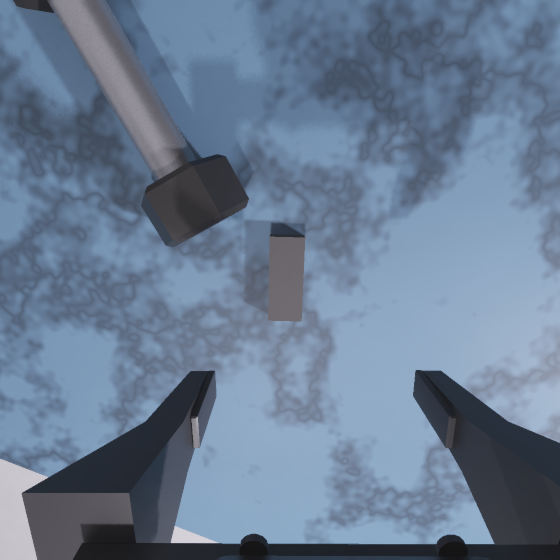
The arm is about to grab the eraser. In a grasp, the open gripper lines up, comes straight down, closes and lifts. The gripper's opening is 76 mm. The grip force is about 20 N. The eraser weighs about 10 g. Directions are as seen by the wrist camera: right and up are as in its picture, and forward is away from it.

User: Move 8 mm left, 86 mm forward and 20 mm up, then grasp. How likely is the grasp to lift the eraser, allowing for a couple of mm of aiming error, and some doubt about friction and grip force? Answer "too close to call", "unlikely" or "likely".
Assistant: likely
